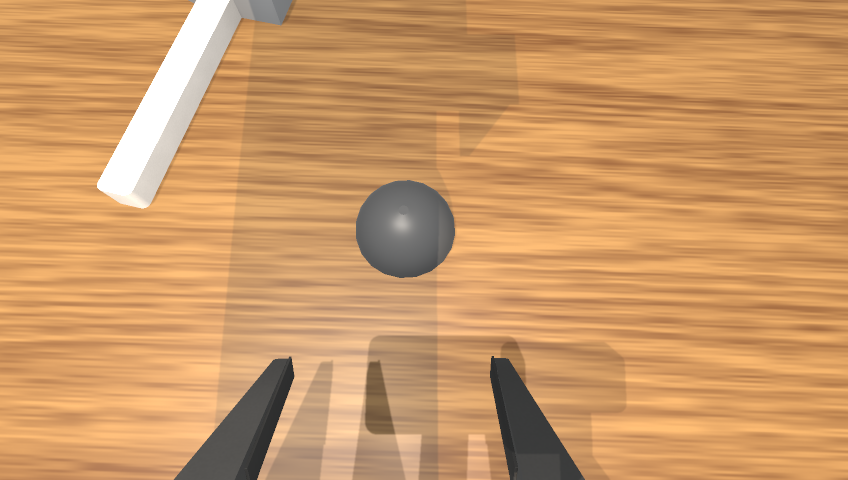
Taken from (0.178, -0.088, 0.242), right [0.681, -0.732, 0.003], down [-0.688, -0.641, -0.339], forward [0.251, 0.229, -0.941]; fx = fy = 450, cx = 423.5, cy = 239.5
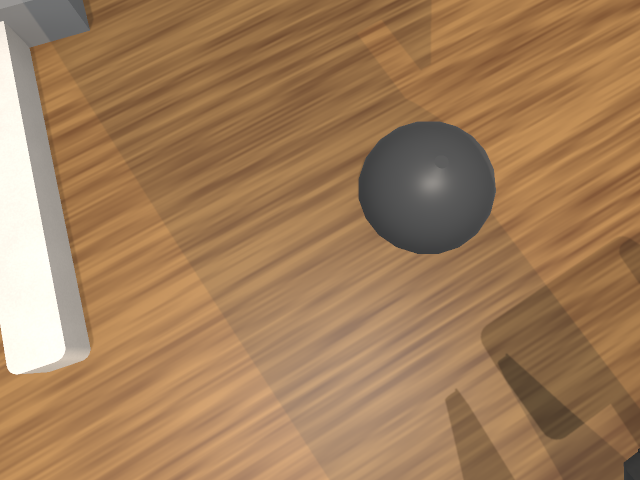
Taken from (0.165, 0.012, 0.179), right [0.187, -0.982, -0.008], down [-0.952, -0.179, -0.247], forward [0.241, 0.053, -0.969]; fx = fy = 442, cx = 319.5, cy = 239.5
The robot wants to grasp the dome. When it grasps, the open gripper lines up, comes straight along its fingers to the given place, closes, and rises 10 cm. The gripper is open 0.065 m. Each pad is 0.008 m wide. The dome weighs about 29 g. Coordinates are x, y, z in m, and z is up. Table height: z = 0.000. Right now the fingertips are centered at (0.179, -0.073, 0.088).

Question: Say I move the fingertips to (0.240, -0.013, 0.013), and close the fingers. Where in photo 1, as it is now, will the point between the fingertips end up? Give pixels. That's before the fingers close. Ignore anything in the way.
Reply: (399, 215)

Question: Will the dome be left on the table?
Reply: No

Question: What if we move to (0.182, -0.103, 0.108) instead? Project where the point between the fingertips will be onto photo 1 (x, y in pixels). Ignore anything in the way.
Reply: (472, 430)

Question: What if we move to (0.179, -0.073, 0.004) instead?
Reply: (402, 378)
